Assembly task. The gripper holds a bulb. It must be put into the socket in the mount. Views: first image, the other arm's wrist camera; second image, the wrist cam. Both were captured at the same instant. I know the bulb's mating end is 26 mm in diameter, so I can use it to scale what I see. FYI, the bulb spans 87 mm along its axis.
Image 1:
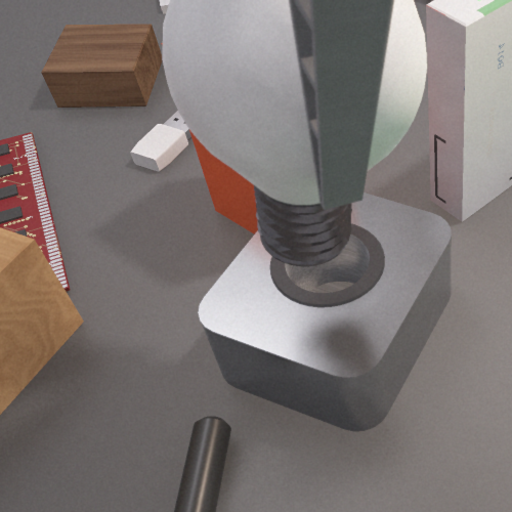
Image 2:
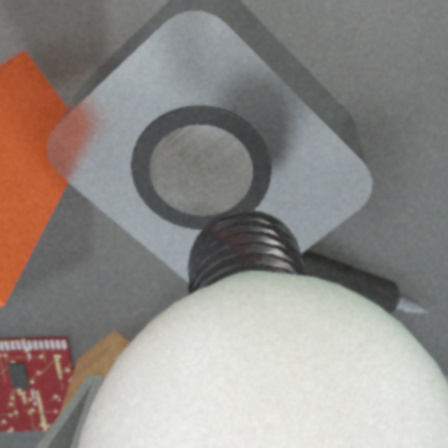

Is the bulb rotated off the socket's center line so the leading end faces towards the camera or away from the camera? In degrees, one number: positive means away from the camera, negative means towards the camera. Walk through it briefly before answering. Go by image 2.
If it were straight, the bulb would be seen about 37° from end-on
It's seen about 32° from end-on
Its back end leans 37 - 32 = 5° towards the camera, so its leading end points away from the camera
Answer: 5
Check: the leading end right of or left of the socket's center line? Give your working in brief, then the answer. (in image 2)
Leading end at [244, 257], socket at [201, 171]
Gap along the axis ≈ 26.7 mm
Pushed straight in, it lands at [246, 195]
Its miss has a component of 47.7 px right
Scale that way ≈ 3.82 px/mm
Offset = 47.7 / 3.82 = 12.5 mm
Answer: right
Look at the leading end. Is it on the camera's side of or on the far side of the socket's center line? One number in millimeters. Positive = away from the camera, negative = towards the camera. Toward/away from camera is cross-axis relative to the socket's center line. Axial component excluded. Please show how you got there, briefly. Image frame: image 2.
Image 2: leading end at [244, 257], socket at [201, 171]
Image 1: leading end at [305, 233], socket at [327, 260]
Let g be the gap along the axis, d the offset away from image 2's camera, and s the offset to the right in image 2
s ≈ 12.5 mm
In image 2 it looks 17.6 mm out along the axis: 0.5 g + 0.86 d - 0.06 s = 17.6
In image 1 it looks 8.6 mm out along the axis: 0.68 g - 0.06 d - 0.73 s = 8.6
Solving: g = 26.6 mm, d = 5.9 mm
Answer: 5.9
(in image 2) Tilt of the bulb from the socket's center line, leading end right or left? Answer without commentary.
left
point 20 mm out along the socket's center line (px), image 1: [319, 216]
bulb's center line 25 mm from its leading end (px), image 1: [302, 170]
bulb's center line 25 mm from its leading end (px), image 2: [254, 327]
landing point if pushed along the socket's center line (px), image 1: [317, 293]
